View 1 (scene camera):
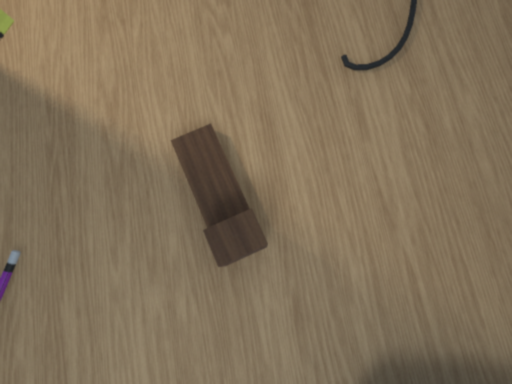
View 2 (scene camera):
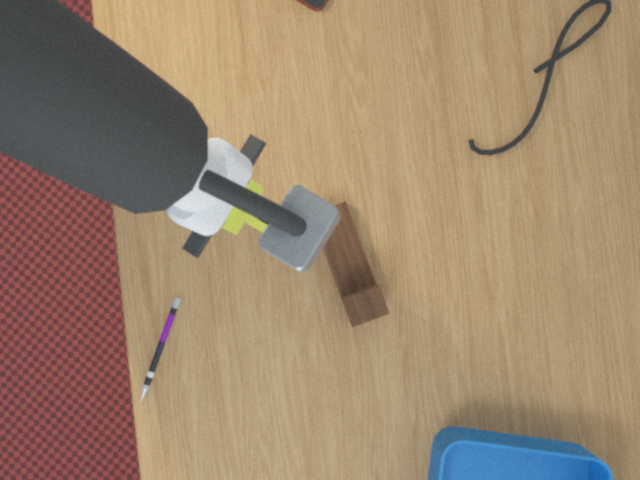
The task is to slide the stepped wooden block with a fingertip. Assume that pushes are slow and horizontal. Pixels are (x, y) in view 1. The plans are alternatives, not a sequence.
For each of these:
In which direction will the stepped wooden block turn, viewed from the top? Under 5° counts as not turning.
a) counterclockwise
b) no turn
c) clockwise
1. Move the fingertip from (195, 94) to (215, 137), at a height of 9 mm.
b
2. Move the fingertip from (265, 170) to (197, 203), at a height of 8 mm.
a
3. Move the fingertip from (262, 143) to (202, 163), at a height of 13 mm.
a
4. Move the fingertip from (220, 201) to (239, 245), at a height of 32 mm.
b
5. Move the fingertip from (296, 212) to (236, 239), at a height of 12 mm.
c
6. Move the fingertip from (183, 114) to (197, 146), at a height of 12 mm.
b
